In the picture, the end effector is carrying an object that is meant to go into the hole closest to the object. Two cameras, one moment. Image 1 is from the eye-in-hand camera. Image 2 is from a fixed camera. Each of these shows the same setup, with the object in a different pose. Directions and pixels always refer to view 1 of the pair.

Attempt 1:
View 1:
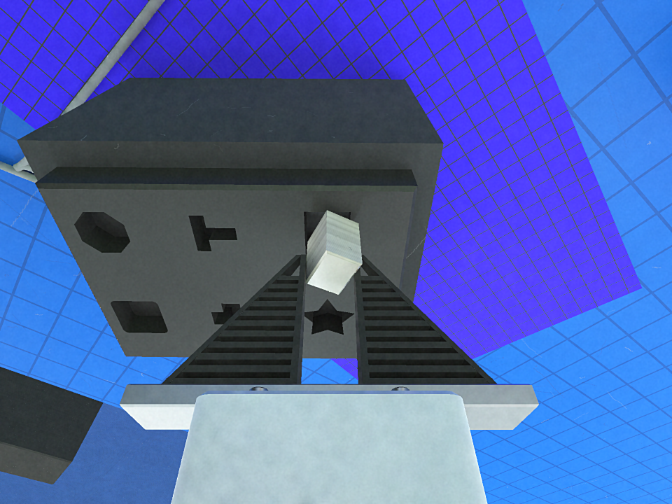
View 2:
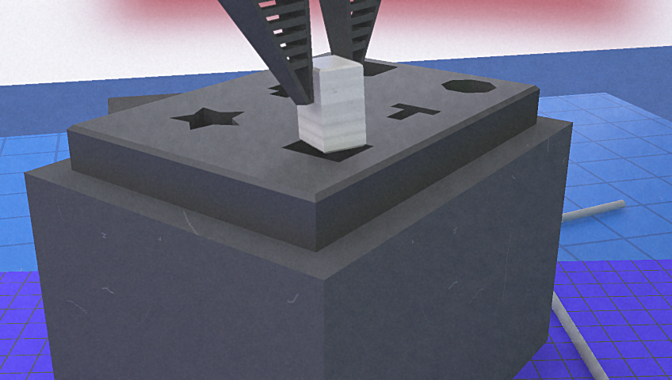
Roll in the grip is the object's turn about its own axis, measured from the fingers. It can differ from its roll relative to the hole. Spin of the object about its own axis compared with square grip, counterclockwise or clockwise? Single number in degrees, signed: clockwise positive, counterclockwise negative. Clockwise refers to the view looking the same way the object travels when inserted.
27
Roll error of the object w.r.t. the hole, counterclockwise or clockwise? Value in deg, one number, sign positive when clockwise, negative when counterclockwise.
27
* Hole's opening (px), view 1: (327, 235)
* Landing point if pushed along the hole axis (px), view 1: (332, 228)

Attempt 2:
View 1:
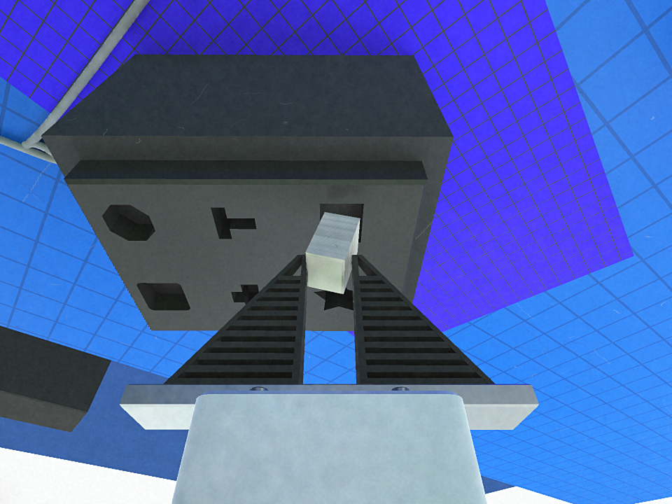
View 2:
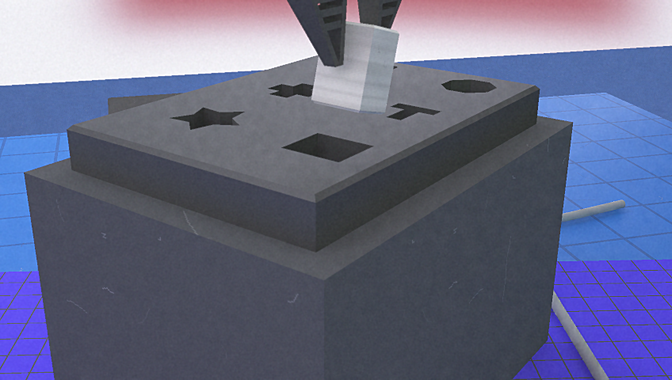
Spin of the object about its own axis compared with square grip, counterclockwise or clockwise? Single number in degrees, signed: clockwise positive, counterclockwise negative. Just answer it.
0
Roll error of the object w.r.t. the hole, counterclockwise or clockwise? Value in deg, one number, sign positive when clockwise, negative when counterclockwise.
0
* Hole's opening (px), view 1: (341, 224)
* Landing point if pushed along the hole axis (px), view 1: (341, 210)

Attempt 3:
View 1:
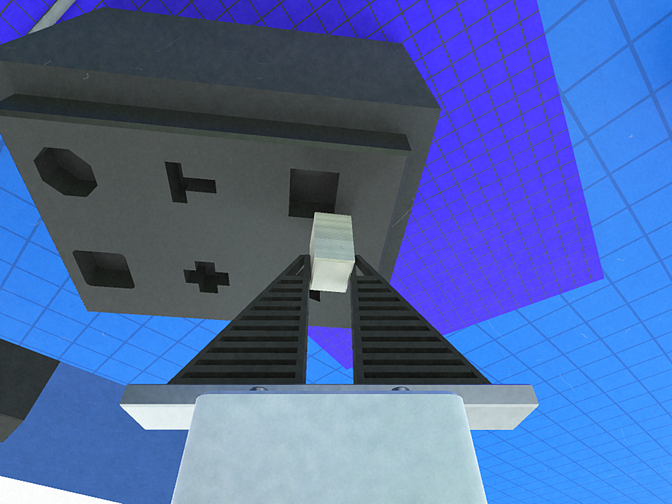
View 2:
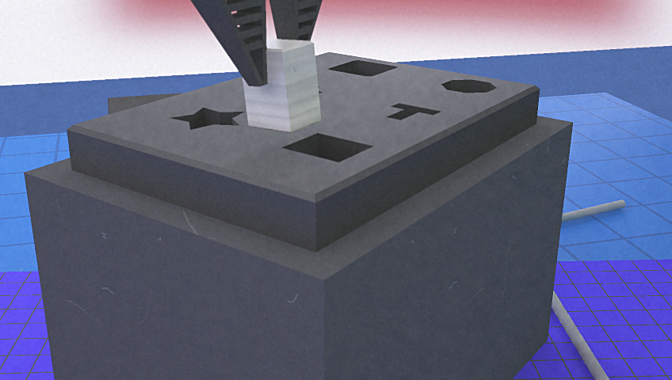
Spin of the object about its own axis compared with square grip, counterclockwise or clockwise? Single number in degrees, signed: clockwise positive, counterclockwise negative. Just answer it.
9
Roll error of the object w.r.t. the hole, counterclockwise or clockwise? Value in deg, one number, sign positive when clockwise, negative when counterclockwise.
3
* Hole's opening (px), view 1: (312, 195)
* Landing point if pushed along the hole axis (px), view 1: (329, 218)

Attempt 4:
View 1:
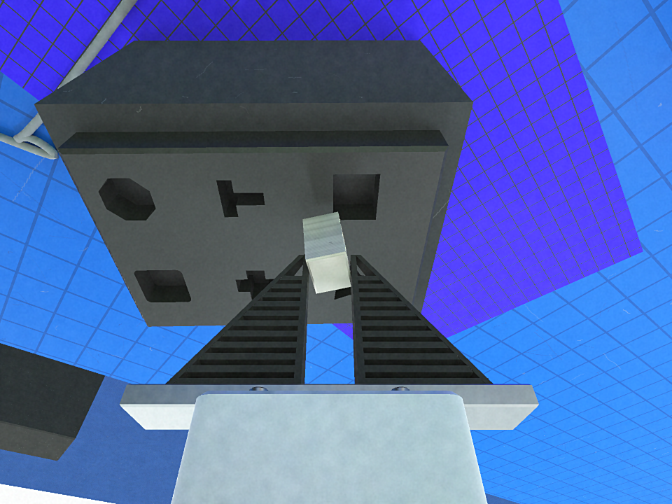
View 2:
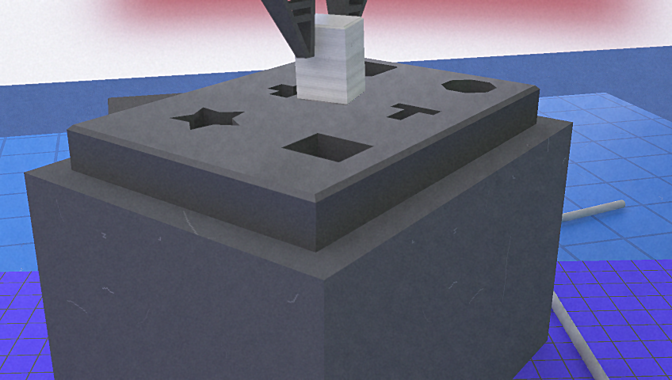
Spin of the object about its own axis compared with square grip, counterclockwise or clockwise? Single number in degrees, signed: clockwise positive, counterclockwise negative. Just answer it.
-11
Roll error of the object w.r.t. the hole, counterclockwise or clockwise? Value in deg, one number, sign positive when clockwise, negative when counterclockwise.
-11
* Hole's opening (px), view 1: (355, 198)
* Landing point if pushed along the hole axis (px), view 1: (324, 214)

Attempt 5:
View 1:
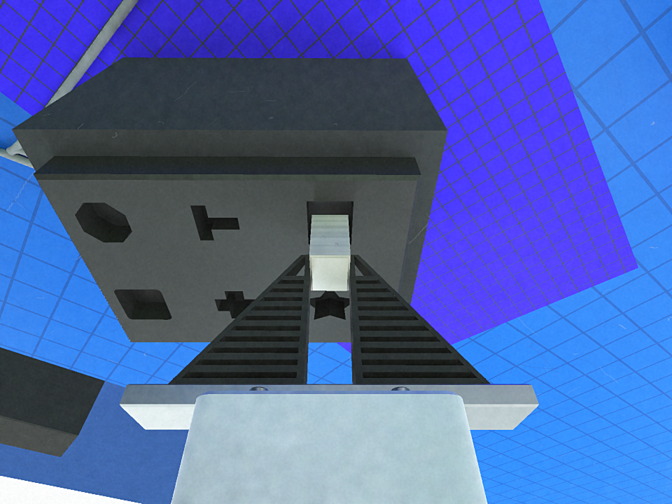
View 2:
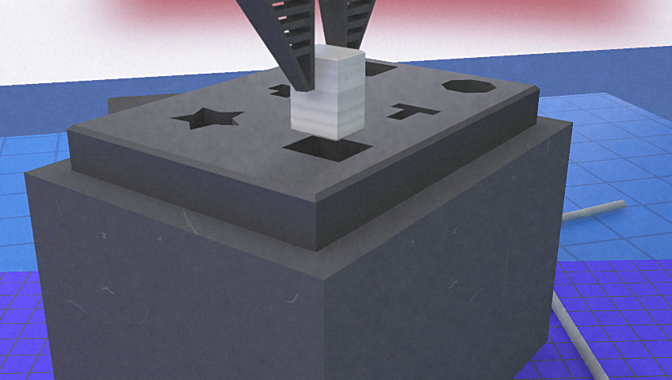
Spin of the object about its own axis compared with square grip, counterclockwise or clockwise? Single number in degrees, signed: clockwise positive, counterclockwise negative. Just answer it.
0
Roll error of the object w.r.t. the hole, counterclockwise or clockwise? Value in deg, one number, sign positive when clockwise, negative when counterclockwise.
0
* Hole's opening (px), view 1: (329, 223)
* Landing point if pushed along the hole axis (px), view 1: (329, 223)
